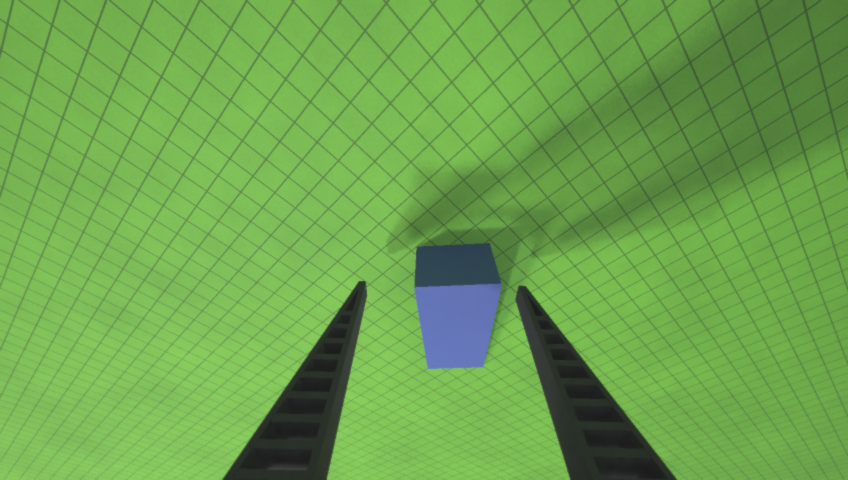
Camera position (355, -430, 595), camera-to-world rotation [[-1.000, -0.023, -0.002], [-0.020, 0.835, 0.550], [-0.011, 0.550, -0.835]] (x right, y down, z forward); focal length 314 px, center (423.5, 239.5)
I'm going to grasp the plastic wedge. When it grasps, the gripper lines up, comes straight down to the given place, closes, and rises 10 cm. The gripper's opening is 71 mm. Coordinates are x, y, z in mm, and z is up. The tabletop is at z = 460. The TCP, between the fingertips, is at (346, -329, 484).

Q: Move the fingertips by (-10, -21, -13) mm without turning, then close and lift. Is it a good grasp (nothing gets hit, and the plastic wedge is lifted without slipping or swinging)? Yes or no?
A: No
